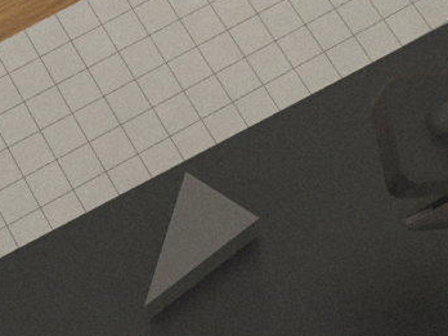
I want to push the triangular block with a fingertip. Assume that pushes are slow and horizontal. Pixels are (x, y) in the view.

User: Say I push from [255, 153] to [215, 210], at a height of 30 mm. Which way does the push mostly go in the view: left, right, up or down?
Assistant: down

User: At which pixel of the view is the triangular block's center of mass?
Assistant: [198, 239]

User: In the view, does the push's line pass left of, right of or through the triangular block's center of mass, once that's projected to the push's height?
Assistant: Through it

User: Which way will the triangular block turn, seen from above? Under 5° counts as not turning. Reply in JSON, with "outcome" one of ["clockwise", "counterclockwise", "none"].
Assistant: {"outcome": "none"}
